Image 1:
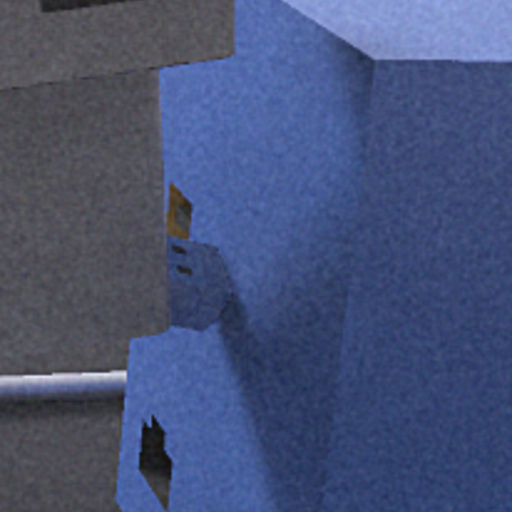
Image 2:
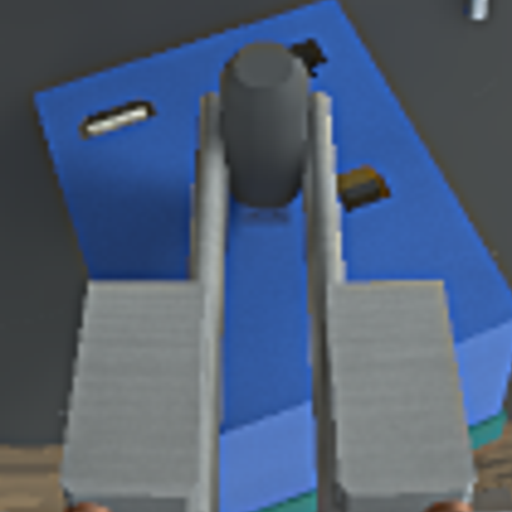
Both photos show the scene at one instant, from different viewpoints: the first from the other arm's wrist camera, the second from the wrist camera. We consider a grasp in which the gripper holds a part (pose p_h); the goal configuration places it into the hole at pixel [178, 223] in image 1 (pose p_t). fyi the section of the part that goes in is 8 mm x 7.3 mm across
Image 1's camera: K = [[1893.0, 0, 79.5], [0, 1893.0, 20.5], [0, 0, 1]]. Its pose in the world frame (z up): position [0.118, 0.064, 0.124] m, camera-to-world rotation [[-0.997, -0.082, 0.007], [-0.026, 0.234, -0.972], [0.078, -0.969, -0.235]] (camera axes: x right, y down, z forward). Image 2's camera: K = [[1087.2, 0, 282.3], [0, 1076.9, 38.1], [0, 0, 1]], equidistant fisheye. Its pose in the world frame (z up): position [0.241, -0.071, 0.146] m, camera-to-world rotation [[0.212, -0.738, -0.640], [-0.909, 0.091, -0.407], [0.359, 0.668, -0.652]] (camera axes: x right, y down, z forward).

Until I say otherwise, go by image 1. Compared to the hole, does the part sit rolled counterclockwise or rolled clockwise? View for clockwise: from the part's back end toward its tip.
clockwise

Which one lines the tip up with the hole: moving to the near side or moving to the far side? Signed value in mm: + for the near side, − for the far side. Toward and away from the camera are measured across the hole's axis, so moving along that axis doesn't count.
-14.7

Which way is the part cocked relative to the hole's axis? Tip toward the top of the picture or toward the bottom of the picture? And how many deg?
down, 13°

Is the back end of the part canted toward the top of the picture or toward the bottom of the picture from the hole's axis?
up

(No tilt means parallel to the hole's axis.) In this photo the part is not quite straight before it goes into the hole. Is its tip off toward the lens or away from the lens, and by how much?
Away from the lens, 6°

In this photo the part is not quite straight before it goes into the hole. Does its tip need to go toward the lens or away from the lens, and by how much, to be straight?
Toward the lens, 6°

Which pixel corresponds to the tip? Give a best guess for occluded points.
(213, 292)

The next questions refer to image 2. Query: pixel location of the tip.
(265, 204)

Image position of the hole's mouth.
(360, 186)

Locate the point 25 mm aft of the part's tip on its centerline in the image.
(264, 146)

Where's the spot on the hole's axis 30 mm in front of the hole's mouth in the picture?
(358, 75)

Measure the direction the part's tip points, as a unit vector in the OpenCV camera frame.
[-0.01, 0.50, 0.87]

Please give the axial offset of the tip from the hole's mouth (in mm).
1.2 mm

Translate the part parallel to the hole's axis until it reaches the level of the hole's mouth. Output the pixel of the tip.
(265, 208)

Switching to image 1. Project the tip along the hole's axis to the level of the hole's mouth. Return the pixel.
(222, 292)
